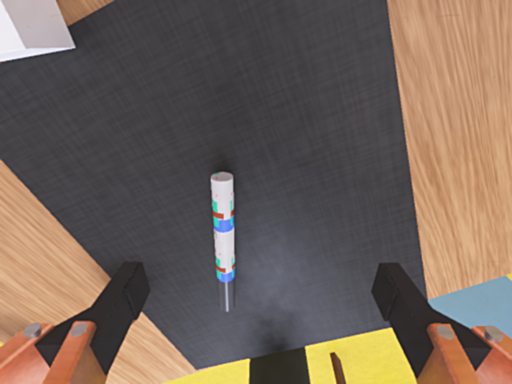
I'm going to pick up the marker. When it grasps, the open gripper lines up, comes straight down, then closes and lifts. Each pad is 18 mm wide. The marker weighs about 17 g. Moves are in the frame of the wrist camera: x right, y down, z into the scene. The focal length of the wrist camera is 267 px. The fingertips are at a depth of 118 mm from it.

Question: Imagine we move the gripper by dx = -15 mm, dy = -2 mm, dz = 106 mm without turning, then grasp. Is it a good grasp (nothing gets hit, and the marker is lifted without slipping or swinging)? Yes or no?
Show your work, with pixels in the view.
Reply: Open fingertips: [180, 234] and [300, 234]
Their height above the table: 5 mm
Way in: clear.
The fingers overlap it by 11 mm from their tips.
Width at the pads: 17 mm
Once gripped, the pads press on it head-on.
Weight: about 17 g
Center of mass: [224, 250], 15 mm horizontally from the middle of where it's gripped
The pads can hold that.
Answer: Yes
